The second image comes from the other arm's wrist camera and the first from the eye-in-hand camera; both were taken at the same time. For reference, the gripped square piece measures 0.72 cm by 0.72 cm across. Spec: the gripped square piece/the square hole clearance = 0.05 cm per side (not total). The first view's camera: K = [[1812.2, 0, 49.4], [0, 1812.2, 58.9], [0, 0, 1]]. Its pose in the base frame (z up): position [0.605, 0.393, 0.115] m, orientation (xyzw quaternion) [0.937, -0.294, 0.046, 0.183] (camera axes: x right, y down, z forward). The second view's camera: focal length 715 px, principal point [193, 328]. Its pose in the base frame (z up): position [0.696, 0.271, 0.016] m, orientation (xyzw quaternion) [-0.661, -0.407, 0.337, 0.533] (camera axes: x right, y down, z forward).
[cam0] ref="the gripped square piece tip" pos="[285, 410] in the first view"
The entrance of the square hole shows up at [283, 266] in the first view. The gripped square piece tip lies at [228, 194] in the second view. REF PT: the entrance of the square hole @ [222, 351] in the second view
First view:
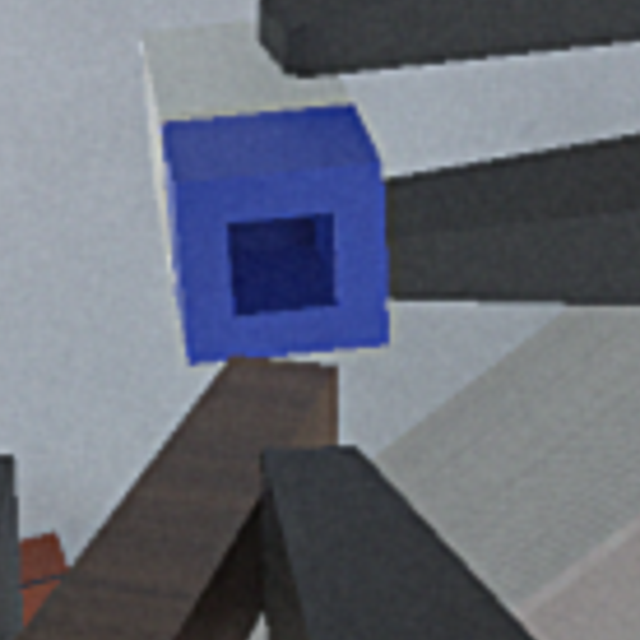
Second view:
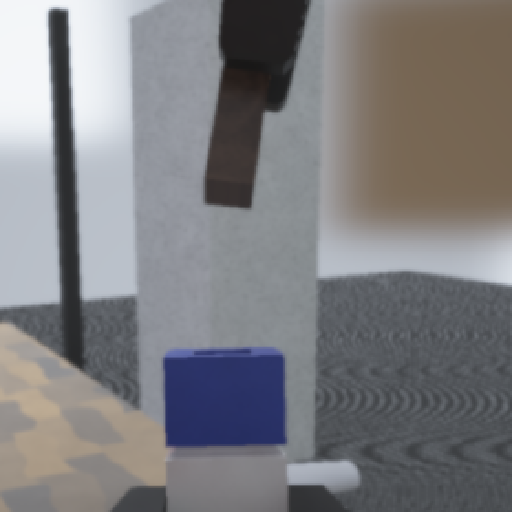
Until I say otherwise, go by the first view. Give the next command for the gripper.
Tilt the gripped square piece's back end 19° right and 14° farther from the camera, pivoting on its tip. Shift the gripped square piece 2.8 mm right and 2.1 mm farther from the camera. Then push it straight in.
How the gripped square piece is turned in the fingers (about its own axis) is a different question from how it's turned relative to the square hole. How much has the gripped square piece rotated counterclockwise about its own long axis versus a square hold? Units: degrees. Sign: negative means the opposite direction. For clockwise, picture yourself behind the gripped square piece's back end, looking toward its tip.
0
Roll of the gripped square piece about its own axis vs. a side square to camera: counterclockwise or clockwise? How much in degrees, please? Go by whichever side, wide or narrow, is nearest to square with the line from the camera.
30° counterclockwise
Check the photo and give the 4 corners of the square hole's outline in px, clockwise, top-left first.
[228, 224], [333, 213], [338, 306], [234, 317]
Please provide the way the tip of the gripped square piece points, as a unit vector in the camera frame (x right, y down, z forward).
[0.36, -0.21, 0.91]
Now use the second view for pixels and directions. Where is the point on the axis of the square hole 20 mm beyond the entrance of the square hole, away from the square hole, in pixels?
[218, 212]
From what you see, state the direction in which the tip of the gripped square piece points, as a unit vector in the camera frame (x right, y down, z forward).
[-0.15, 0.93, -0.34]
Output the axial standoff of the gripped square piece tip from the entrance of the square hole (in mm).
23.0
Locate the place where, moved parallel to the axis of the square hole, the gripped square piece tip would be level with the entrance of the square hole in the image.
[232, 350]
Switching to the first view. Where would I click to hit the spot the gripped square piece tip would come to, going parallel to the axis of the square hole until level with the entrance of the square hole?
[241, 252]
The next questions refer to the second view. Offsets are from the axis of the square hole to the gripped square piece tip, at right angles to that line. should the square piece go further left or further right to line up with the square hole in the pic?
further left
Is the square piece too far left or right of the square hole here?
right
